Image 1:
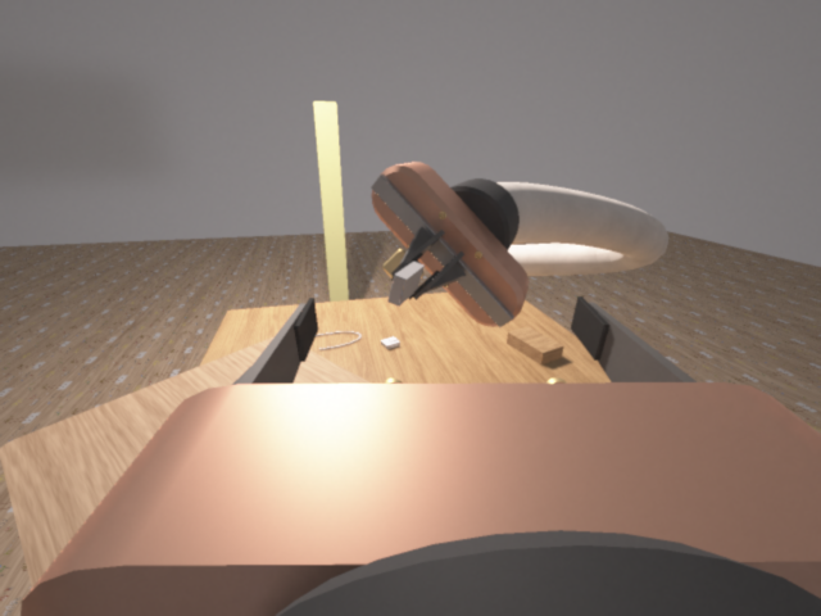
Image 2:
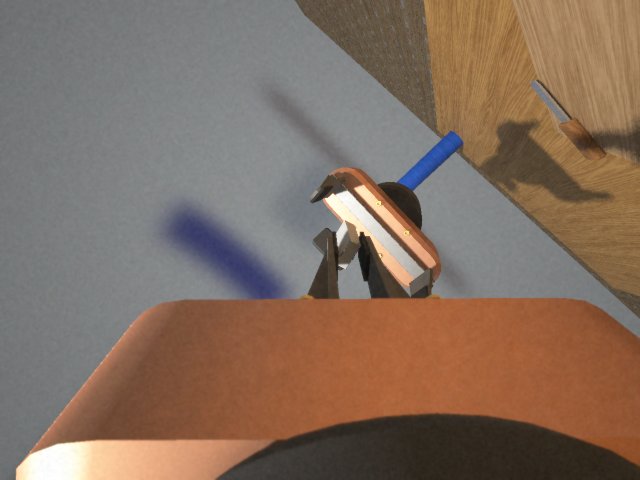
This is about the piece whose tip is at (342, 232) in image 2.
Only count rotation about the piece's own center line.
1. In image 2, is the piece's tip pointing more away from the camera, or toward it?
Away
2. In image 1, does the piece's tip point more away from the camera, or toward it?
Toward
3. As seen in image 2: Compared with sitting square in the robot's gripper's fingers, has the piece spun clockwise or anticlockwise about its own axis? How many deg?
Clockwise, 28°
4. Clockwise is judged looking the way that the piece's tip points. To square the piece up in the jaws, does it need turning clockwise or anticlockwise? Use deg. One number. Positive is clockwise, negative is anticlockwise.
-28
